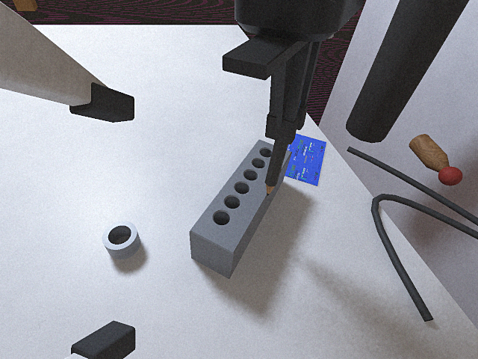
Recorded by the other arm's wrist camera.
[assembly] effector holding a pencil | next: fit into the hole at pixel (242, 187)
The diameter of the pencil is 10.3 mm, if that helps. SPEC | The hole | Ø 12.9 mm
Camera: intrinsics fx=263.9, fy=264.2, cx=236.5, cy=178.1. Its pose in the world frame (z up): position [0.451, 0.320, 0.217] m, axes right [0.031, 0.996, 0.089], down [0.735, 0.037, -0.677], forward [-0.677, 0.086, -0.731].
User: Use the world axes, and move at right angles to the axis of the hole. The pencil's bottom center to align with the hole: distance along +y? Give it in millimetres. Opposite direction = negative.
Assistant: -20.7
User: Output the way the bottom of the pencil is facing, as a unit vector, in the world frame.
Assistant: [0.09, -0.02, -1.00]
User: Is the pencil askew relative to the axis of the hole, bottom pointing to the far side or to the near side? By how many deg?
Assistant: 5° to the near side
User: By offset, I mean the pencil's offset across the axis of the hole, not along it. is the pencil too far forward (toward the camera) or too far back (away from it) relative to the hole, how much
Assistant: too far forward, 4.7 mm
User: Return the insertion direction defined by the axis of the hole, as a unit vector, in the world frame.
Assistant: [0.00, 0.00, -1.00]
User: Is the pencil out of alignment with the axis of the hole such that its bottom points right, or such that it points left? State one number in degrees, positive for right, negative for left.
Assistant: 0
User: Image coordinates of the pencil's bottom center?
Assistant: [267, 195]
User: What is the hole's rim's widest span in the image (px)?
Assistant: 15
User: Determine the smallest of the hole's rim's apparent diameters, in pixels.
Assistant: 11
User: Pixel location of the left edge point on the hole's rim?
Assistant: [235, 185]
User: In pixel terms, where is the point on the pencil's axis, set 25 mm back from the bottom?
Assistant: [273, 173]
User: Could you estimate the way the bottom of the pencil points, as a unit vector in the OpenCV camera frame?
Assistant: [-0.11, 0.74, 0.67]
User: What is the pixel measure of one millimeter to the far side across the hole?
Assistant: 0.9
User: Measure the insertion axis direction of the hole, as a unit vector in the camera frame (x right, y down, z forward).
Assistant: [-0.09, 0.68, 0.73]
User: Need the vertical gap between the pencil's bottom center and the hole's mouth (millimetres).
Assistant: 2.2
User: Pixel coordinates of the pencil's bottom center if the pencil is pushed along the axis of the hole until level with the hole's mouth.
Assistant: [267, 197]
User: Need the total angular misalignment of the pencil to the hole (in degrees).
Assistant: 5
